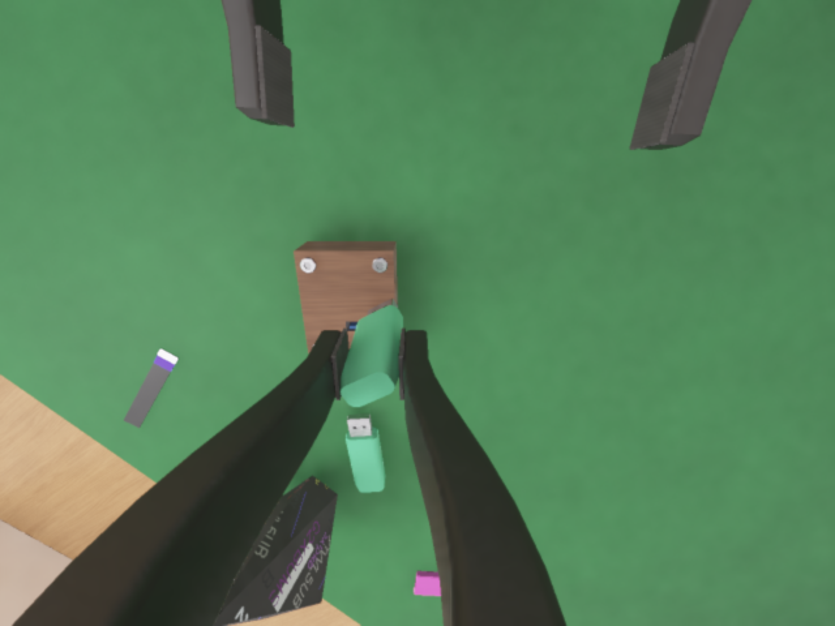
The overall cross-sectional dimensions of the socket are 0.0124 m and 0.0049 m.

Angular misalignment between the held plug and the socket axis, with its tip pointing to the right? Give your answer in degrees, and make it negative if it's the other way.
-1

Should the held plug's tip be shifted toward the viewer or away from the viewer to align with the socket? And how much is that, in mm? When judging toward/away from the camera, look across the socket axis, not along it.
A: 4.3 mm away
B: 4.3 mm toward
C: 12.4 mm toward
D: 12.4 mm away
D

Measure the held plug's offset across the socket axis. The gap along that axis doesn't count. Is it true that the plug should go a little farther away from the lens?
Yes

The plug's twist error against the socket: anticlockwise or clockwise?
The twist error is anticlockwise.

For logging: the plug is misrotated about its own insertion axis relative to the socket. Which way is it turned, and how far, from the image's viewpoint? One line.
counterclockwise 28 degrees

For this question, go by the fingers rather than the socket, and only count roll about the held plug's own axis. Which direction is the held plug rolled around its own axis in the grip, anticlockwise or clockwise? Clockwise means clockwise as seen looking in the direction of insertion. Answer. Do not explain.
Anticlockwise

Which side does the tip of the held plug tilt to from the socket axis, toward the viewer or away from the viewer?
Toward

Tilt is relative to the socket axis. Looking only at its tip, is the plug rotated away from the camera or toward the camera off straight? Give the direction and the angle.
Toward the camera, 3°

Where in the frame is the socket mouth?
x=360, y=326

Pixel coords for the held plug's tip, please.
x=383, y=308

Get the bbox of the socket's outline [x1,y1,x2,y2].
[345, 321, 374, 331]

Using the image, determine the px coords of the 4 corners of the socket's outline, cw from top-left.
x=345, y=321, x=373, y=321, x=374, y=331, x=346, y=331

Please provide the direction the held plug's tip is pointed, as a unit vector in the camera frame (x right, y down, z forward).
[-0.01, -0.45, 0.89]

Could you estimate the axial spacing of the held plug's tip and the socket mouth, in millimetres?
2.0

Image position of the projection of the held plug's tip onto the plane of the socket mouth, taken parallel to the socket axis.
x=383, y=306

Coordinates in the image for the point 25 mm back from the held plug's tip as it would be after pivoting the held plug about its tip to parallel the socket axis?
x=376, y=335

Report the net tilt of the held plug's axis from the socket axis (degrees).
3
